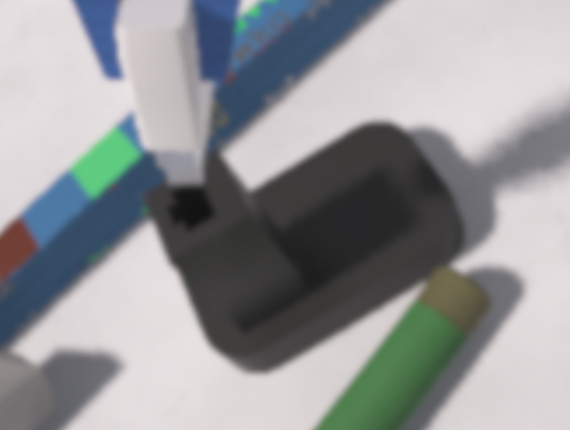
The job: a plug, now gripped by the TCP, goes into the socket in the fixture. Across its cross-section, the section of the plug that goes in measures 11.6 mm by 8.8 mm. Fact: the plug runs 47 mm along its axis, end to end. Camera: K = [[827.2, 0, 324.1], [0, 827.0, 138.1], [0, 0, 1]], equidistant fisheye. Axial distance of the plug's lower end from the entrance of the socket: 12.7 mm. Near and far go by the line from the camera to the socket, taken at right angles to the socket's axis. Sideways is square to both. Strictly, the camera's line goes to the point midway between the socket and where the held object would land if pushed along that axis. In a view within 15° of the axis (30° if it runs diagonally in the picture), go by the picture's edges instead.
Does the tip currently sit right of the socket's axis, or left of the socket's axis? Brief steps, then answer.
Tip at [187, 159], socket at [192, 203]
Gap along the axis ≈ 12.7 mm
Pushed straight in, it lands at [214, 191]
Its miss has a component of 24.6 px right
Scale that way ≈ 4.72 px/mm
Offset = 24.6 / 4.72 = 5.2 mm
Answer: Right
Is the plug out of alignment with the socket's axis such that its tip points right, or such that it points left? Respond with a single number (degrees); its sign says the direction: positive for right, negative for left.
-15
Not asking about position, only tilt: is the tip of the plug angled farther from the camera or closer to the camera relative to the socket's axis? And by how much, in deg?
Farther, 14°
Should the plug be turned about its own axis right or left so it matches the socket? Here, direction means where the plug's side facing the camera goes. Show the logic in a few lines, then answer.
Across its tip, its midline runs from [166, 158] to [209, 159]
Matched to the socket, that would run from [167, 166] to [208, 151]
So it's rolled about 26° left
Answer: Right
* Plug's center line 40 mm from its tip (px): [161, 22]
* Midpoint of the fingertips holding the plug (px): [168, 72]
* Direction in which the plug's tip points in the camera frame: [-0.03, 0.57, 0.82]
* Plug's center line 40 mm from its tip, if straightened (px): [82, 30]
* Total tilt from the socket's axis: 20°
